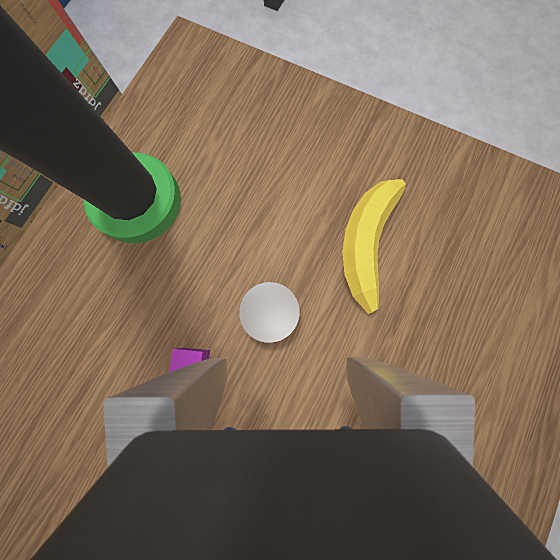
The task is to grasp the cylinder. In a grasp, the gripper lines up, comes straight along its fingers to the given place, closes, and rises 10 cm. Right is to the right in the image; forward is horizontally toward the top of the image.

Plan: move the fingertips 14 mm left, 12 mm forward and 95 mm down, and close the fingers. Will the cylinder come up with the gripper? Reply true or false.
false

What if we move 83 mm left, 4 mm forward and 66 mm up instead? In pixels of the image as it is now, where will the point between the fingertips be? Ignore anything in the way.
[61, 379]
